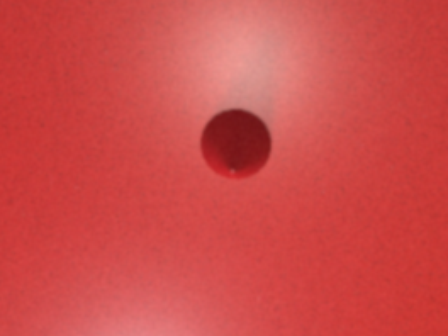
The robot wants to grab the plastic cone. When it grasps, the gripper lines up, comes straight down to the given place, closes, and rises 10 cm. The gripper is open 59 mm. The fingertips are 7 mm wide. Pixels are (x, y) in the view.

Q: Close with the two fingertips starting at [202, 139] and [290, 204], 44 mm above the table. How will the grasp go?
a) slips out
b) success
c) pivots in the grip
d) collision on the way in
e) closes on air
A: b
